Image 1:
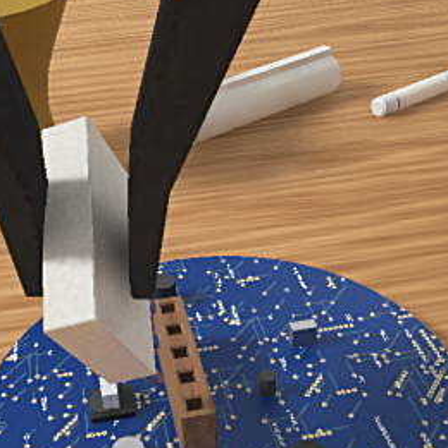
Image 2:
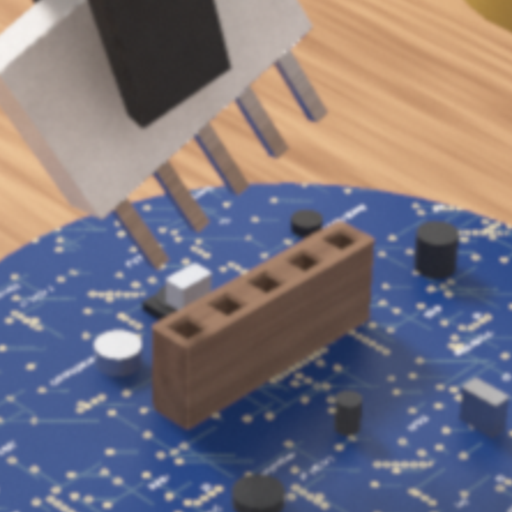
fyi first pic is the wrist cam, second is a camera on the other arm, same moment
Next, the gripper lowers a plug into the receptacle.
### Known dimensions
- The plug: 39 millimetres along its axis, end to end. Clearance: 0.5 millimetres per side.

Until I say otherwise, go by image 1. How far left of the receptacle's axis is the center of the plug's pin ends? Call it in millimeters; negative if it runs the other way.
6

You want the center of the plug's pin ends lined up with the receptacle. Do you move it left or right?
Right

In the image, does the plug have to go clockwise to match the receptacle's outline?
No.

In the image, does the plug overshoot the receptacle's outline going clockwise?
Yes.

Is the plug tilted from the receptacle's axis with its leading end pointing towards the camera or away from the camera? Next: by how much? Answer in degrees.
24.2 degrees away

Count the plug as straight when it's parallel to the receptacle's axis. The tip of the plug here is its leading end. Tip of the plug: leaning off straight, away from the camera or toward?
Away

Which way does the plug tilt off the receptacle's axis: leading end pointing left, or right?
Right

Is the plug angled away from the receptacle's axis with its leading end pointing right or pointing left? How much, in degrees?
17.7 degrees right

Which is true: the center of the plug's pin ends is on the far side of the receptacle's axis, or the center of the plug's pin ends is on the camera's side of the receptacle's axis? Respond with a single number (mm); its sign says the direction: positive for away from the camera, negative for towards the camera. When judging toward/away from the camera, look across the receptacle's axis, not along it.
-1
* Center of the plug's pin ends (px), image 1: [150, 309]
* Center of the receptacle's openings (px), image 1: [180, 351]
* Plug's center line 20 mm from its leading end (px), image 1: [112, 267]
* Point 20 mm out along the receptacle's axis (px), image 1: [175, 279]
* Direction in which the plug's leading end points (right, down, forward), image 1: [0.35, 0.44, 0.83]
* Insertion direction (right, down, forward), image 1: [0.07, 0.80, 0.59]
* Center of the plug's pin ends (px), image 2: [239, 188]
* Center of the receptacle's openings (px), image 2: [266, 281]
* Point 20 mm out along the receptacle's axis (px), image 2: [269, 162]
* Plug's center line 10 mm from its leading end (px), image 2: [205, 135]
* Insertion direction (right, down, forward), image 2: [-0.03, 0.78, 0.63]
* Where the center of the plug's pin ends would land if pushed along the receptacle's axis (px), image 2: [238, 265]
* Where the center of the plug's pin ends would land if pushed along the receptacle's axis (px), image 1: [155, 354]

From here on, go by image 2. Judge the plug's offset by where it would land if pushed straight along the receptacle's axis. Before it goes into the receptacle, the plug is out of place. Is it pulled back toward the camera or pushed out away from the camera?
Pushed out

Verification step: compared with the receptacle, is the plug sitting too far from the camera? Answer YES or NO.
YES

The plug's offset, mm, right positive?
-4 mm

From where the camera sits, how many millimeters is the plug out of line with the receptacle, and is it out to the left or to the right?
4 mm, to the left
